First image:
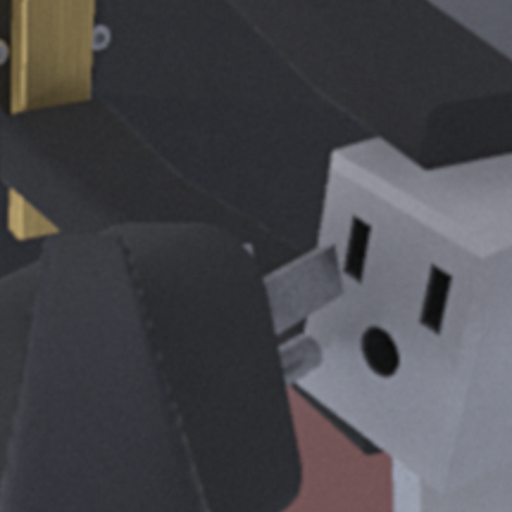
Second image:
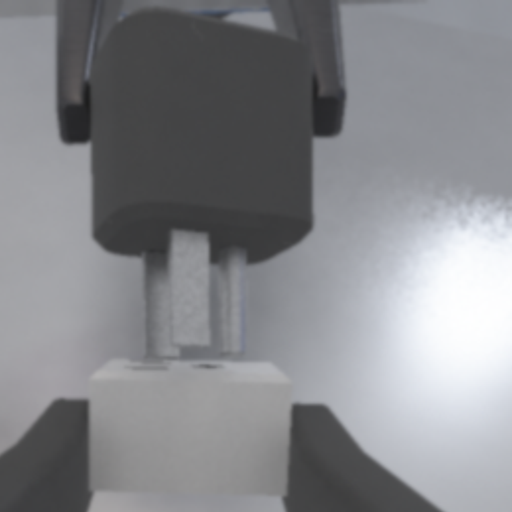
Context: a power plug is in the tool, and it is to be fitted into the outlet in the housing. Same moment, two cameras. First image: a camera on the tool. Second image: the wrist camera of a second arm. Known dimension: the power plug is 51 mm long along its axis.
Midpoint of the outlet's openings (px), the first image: [387, 311]
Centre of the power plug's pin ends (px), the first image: [301, 306]
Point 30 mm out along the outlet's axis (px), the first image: [183, 389]
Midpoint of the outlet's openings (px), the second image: [176, 365]
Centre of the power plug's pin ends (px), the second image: [202, 354]
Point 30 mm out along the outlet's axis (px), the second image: [179, 195]
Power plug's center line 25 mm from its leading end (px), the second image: [200, 208]
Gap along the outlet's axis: 3 mm
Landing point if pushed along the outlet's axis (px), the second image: [202, 371]
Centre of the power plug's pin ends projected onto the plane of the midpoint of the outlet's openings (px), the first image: [318, 299]

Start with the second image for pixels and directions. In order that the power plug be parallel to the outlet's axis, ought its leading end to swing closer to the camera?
No

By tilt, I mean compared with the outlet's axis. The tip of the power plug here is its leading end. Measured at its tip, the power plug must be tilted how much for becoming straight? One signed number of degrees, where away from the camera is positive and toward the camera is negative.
+13°

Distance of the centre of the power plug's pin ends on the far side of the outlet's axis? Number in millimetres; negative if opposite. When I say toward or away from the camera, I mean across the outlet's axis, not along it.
-11

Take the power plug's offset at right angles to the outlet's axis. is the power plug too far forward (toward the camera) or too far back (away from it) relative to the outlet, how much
too far forward, 11 mm

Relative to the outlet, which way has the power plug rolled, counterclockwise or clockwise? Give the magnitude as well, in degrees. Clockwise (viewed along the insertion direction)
23° counterclockwise

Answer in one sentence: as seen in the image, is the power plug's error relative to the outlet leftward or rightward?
Its error is rightward.

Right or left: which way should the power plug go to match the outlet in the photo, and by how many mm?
Left, 5 mm

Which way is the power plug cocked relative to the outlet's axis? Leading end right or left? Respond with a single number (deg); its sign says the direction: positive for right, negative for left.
2

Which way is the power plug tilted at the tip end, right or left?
Right

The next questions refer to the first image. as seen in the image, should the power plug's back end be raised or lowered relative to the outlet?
it should be raised.

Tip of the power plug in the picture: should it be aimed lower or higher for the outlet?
lower
